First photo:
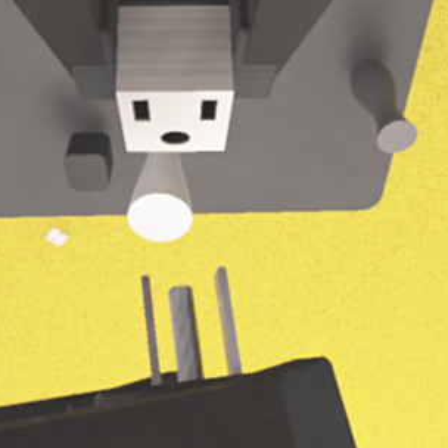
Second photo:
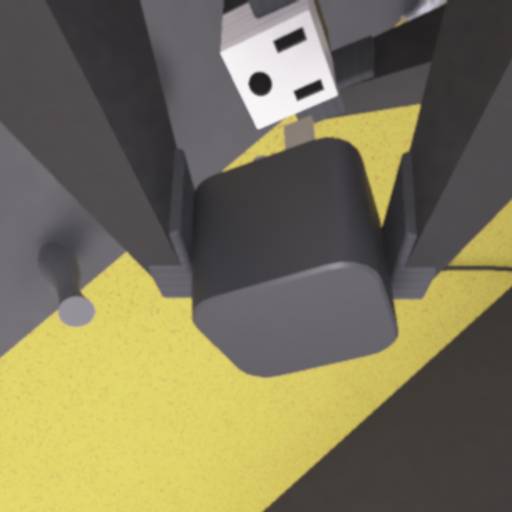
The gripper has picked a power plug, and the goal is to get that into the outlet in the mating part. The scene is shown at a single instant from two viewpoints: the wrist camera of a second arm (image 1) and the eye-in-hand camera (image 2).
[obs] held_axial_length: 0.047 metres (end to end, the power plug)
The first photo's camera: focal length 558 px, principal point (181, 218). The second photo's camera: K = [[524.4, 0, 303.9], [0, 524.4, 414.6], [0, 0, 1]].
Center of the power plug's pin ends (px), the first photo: (181, 280)
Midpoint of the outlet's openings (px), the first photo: (175, 124)
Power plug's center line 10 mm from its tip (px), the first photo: (188, 337)
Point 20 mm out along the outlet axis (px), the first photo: (176, 219)
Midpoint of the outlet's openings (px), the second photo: (281, 74)
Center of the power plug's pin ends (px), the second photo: (286, 153)
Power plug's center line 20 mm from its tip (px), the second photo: (291, 221)
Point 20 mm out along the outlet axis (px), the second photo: (283, 120)
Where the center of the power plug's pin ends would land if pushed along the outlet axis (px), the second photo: (282, 77)
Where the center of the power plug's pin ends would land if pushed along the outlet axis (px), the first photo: (179, 124)
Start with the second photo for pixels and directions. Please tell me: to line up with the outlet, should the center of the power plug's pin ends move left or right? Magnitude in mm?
0.3 mm left
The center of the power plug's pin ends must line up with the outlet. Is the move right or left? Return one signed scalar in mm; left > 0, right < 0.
+0.3
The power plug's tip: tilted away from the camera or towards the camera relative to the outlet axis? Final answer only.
Towards
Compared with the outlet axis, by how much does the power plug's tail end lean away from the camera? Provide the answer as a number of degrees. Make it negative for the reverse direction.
+6
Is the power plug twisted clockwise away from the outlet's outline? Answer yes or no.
Yes
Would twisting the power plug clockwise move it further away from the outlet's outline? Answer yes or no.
Yes
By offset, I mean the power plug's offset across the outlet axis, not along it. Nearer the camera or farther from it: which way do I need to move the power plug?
Nearer the camera.
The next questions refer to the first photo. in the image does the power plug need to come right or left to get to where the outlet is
left
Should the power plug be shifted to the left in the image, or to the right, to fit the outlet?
It should be shifted to the left.
